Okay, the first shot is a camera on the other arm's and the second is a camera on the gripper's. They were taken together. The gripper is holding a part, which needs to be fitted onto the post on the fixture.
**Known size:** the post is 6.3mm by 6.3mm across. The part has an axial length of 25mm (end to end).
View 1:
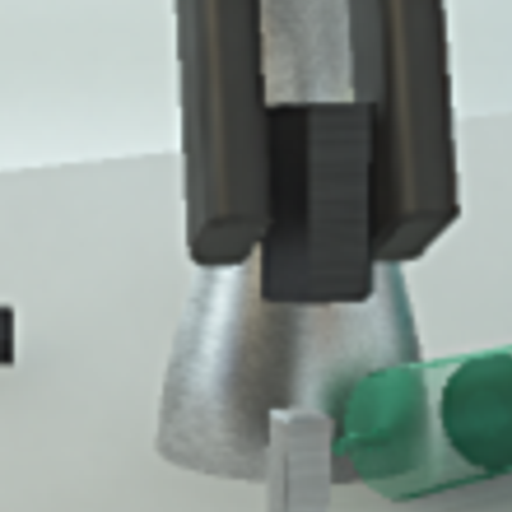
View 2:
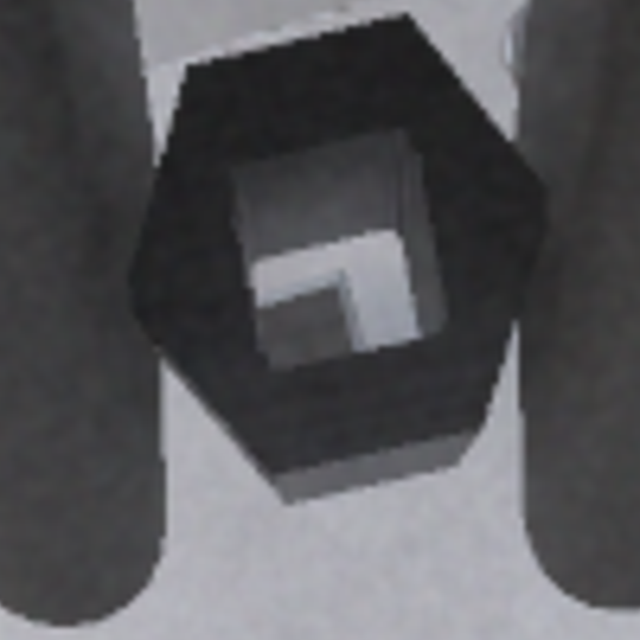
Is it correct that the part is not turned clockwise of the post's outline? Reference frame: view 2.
No
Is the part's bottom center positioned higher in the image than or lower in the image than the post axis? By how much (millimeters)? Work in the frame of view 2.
0.6 mm higher
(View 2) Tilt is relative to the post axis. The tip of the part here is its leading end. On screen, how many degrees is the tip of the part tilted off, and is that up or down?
3°, down
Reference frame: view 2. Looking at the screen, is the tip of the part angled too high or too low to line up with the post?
Too low
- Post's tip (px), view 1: [301, 412]
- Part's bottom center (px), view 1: [317, 298]
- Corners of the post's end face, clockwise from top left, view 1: [274, 409], [310, 406], [328, 415], [291, 418]
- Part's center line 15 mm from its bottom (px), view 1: [318, 180]
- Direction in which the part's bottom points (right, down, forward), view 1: [0.02, 0.98, 0.19]
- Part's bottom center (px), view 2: [339, 326]
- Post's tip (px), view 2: [301, 352]
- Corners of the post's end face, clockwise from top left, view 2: [235, 312], [338, 280], [366, 392], [265, 423]
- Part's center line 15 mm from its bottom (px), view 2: [338, 284]
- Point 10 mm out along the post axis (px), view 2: [301, 345]
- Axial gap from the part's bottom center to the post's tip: 14.9 mm
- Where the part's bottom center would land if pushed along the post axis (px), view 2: [335, 339]
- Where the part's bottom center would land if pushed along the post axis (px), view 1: [313, 411]
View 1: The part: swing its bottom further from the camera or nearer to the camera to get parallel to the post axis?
Further
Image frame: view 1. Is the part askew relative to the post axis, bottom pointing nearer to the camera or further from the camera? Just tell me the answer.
Nearer
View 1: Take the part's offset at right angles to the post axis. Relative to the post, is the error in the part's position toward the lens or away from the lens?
Away from the lens
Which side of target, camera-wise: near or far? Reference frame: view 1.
Far.
